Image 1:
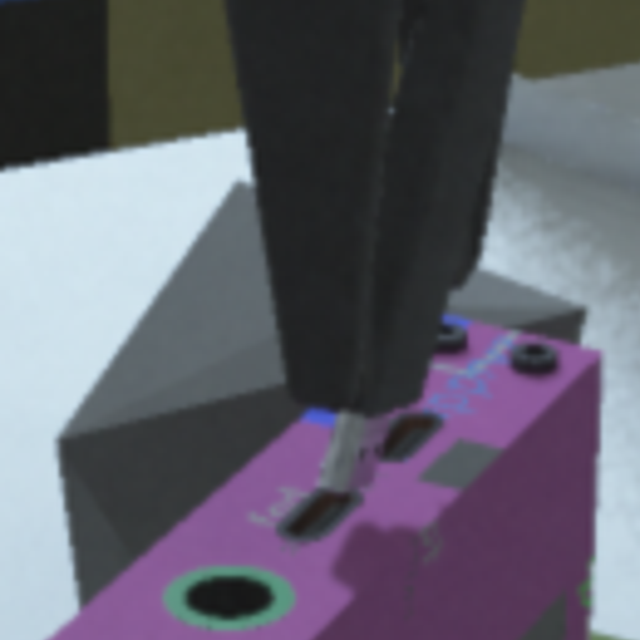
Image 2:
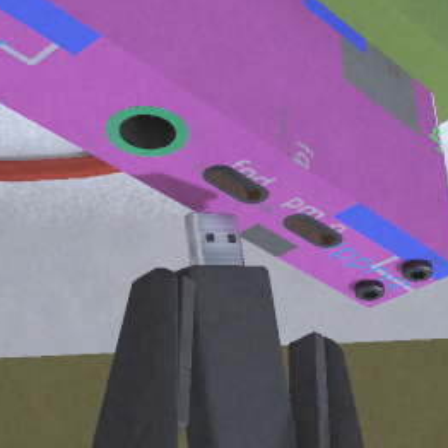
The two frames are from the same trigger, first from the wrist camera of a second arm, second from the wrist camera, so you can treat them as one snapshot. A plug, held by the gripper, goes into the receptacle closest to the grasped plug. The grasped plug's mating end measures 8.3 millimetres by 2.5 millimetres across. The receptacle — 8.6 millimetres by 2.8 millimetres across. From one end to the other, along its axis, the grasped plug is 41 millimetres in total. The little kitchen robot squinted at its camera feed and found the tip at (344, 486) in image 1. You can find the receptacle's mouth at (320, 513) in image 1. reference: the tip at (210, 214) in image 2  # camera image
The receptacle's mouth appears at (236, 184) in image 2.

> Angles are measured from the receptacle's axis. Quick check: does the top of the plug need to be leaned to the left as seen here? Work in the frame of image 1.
Yes.
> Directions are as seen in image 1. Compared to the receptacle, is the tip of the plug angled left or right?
Left.
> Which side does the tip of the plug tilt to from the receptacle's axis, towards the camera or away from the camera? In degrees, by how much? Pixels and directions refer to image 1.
Towards, 15.9°
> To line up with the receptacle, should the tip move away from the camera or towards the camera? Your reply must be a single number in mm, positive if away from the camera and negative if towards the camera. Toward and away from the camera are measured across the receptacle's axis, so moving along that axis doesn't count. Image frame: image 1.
+3
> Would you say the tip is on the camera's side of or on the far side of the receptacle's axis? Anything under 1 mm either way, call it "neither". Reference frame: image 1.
Camera's side
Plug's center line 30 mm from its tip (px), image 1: (442, 124)
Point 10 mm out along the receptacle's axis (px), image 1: (320, 403)
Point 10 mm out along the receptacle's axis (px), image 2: (234, 253)
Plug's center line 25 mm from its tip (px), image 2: (240, 424)
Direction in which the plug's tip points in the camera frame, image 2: [-0.16, -0.90, 0.40]
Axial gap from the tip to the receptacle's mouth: 4 mm
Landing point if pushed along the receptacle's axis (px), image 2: (211, 188)
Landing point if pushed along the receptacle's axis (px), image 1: (344, 529)
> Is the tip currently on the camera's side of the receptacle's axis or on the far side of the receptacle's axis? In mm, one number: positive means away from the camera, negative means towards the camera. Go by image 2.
+1
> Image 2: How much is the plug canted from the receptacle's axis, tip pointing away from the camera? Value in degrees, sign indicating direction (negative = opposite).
-18.7
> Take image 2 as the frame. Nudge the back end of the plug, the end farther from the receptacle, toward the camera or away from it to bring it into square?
Toward the camera
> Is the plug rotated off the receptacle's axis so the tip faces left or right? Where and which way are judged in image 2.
Left
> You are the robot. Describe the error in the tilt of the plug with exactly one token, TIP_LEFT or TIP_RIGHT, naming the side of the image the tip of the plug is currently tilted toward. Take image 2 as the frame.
TIP_LEFT
